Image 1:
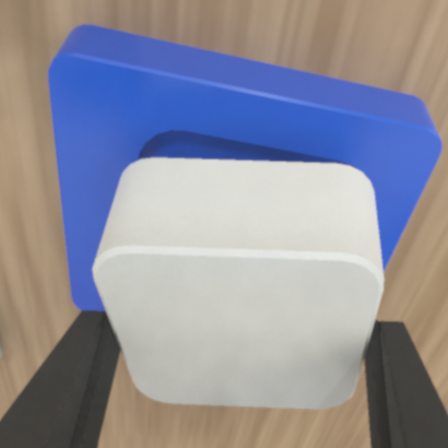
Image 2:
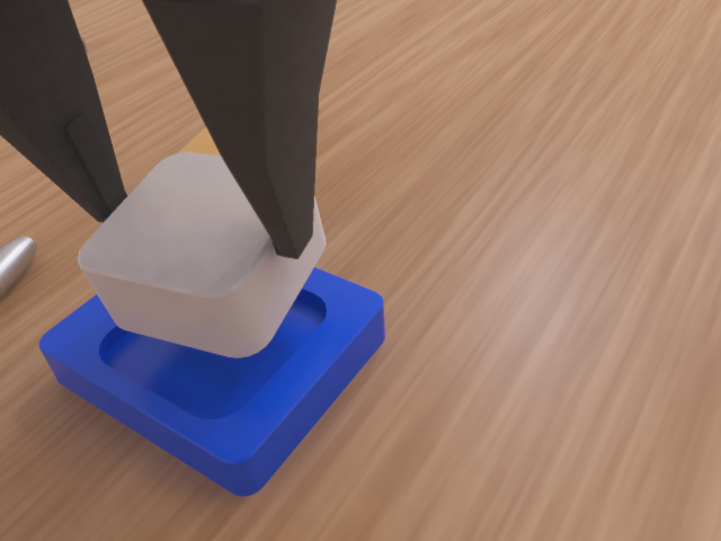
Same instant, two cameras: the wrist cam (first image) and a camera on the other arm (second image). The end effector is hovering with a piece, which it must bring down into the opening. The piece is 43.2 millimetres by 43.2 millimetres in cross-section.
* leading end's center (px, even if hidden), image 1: (248, 256)
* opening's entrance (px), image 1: (243, 245)
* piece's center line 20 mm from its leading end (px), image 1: (241, 339)
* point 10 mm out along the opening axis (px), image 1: (242, 276)
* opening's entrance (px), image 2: (214, 327)
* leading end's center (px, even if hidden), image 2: (223, 278)
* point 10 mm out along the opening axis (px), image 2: (206, 299)
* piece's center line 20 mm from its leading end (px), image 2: (197, 218)
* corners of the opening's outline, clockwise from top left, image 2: (84, 351), (210, 249), (339, 304), (220, 431)
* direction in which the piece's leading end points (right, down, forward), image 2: [0.15, 0.69, 0.71]
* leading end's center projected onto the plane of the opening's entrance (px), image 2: (231, 312)
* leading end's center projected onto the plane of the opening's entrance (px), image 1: (249, 220)
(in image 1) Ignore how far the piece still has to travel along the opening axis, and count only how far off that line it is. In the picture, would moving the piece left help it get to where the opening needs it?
Yes
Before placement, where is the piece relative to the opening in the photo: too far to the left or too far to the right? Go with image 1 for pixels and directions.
It's too far to the right.
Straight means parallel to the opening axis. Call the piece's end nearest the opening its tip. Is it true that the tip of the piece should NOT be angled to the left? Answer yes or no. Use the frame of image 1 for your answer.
no
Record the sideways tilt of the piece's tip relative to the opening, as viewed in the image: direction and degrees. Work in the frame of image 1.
Right, 3°
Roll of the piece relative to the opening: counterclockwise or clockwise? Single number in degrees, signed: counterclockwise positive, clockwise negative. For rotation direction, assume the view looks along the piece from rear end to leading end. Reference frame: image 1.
+11
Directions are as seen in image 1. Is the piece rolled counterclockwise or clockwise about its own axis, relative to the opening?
counterclockwise
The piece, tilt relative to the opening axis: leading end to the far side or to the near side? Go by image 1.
near side
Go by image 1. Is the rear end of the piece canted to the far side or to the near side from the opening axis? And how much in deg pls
far side, 6 deg
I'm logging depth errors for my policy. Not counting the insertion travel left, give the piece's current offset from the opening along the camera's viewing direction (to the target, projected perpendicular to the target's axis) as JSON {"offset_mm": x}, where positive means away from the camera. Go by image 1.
{"offset_mm": -6.4}
